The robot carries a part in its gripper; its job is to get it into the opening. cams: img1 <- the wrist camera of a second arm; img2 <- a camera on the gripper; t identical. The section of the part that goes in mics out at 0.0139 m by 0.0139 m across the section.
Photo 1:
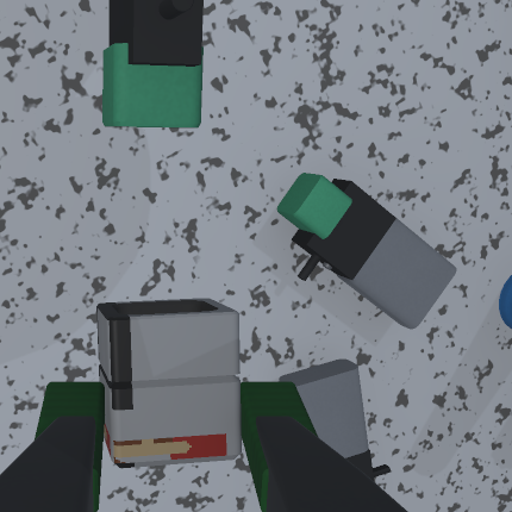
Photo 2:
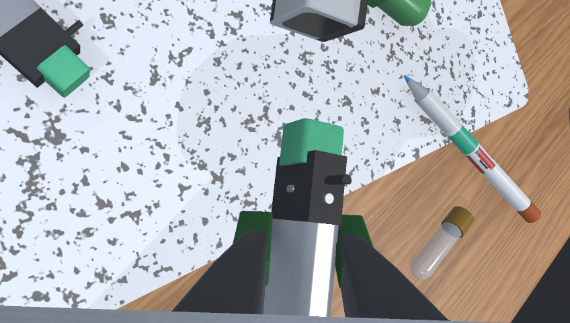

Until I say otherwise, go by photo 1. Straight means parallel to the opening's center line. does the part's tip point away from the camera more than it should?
yes
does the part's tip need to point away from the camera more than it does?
no
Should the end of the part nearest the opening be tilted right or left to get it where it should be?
right
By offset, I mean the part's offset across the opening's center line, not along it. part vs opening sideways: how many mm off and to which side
1 mm, left
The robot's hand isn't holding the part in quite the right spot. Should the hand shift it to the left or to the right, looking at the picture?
It should shift it to the right.
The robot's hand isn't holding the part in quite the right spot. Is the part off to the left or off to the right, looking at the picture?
It's off to the left.
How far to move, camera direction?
3 mm away from the camera.
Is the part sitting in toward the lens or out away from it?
in
